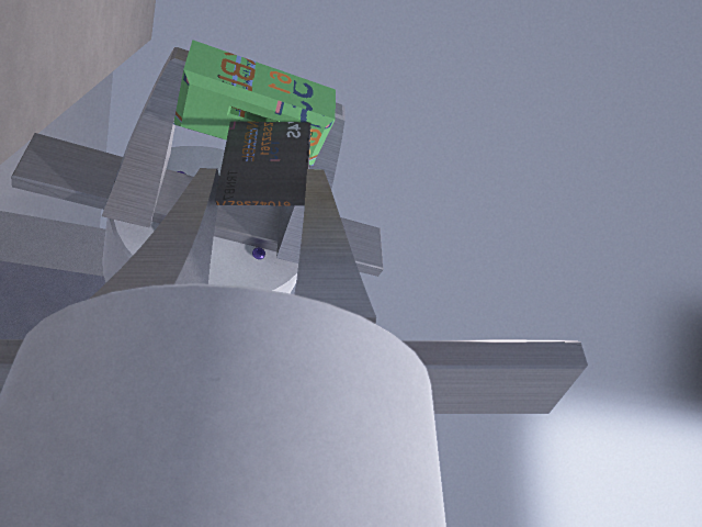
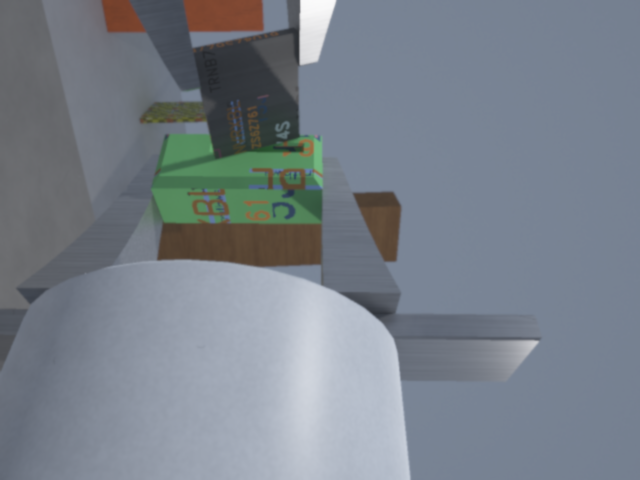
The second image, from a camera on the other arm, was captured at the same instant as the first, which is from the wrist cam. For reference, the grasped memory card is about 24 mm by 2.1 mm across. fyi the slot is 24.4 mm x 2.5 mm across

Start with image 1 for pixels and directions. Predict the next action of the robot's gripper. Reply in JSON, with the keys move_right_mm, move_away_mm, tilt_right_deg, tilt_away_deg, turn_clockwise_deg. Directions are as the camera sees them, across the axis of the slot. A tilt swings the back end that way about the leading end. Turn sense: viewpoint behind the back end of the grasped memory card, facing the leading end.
{"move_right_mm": -0.1, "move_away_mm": 0.2, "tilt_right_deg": 0, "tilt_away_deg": 0, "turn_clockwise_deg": 21}
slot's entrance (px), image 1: [270, 124]
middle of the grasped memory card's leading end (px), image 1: [271, 124]
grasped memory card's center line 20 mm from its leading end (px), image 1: [265, 171]
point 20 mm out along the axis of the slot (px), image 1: [264, 171]
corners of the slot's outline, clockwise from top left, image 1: [231, 108], [310, 133], [307, 139], [229, 114]
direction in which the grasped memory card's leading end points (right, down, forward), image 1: [-0.01, -0.81, 0.59]
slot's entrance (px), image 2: [257, 147]
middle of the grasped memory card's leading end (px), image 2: [257, 146]
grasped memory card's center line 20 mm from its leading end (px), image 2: [250, 85]
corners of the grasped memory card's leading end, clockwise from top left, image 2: [213, 154], [297, 133], [299, 138], [215, 160]
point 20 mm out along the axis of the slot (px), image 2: [250, 86]
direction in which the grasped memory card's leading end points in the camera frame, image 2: [-0.02, 0.59, 0.81]
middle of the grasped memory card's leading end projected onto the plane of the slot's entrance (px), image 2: [257, 146]
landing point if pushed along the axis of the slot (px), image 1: [271, 123]

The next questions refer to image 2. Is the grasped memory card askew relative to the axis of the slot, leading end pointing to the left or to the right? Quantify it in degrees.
0°
